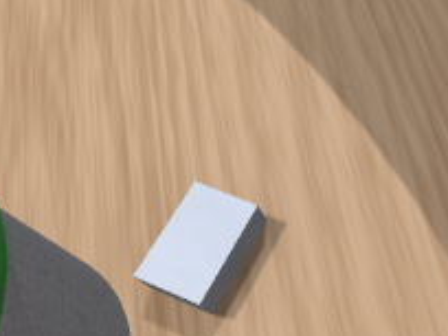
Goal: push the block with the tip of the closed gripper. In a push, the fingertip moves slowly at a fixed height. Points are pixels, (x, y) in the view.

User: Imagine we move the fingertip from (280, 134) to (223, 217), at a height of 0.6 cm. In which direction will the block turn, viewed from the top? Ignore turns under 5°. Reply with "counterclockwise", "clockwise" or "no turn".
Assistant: no turn

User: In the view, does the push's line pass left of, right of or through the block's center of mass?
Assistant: Through it

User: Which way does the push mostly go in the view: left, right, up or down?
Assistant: down
